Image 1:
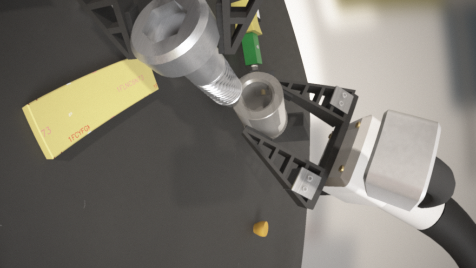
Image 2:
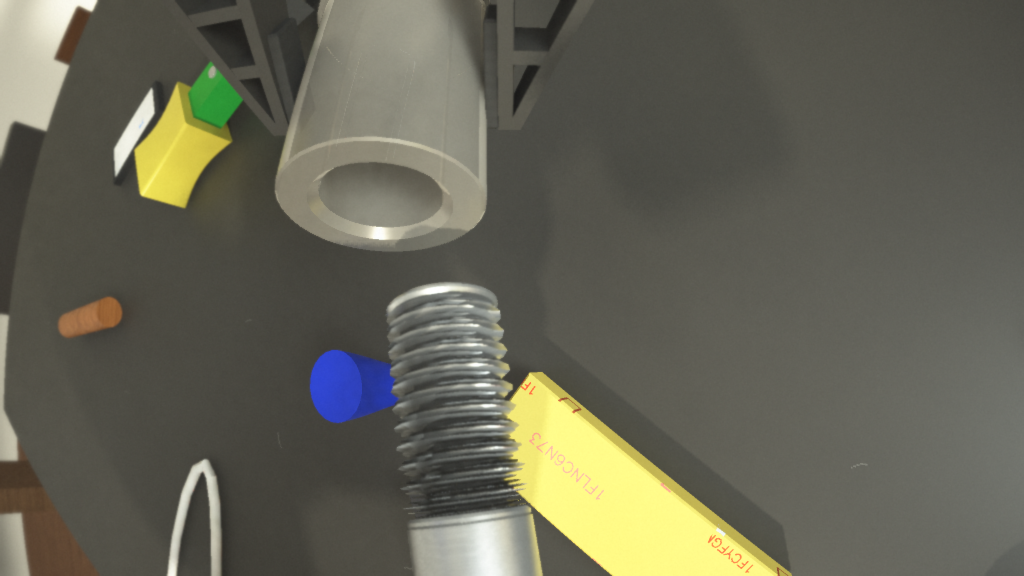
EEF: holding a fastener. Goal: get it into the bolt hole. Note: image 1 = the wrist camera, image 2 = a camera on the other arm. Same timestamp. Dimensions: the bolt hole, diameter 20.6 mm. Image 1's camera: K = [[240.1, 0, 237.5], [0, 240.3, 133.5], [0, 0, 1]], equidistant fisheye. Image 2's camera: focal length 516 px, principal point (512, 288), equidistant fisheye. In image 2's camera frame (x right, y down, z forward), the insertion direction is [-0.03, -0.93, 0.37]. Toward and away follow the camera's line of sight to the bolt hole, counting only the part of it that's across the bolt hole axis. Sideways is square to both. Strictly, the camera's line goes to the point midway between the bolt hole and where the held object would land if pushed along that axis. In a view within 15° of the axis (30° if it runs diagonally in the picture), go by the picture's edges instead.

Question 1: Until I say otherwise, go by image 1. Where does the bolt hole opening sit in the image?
(256, 94)
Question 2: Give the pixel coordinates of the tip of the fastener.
(226, 90)
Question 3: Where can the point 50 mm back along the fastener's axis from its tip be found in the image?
(193, 53)
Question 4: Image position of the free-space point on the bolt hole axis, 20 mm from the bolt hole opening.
(250, 79)
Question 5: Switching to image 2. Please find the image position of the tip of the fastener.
(441, 305)
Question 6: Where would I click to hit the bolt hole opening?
(379, 205)
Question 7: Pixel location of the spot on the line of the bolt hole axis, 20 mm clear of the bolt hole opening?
(369, 324)
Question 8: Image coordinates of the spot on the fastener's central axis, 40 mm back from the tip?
(473, 543)
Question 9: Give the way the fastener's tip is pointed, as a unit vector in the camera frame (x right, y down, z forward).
[-0.15, -0.90, 0.41]
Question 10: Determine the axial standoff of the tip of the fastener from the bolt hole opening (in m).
0.0123 m
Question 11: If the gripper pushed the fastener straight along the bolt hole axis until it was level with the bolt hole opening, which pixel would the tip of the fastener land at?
(443, 241)
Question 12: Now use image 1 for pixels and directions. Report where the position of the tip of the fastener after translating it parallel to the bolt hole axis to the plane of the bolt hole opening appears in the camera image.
(231, 98)
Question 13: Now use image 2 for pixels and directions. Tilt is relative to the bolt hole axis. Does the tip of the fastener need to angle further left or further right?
Further right
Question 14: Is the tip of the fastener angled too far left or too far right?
Too far left
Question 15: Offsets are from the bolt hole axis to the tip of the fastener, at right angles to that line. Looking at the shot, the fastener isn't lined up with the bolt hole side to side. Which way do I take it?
Left
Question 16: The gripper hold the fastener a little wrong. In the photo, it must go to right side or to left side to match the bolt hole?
Left side
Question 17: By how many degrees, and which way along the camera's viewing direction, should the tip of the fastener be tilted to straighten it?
4° toward the camera
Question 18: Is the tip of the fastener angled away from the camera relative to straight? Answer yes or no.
yes
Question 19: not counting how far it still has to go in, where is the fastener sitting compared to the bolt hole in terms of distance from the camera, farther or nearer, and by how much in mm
farther, 11.4 mm
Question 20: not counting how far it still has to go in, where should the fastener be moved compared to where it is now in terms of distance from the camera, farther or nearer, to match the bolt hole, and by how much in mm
nearer, 11.4 mm
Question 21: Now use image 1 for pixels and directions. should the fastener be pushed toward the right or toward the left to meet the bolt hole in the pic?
toward the right
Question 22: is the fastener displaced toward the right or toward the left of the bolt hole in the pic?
toward the left
